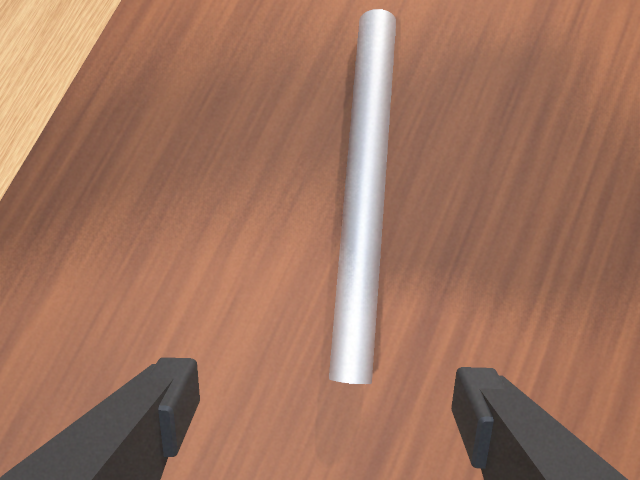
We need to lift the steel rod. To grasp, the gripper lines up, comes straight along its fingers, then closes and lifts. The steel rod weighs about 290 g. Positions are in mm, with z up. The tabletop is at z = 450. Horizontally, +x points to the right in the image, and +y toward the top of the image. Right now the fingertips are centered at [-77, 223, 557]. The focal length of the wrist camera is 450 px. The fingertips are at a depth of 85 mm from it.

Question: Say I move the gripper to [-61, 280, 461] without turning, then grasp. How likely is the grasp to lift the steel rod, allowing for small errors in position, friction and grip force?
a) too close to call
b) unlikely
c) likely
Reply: c

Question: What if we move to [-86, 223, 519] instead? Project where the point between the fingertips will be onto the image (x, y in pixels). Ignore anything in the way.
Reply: [290, 367]
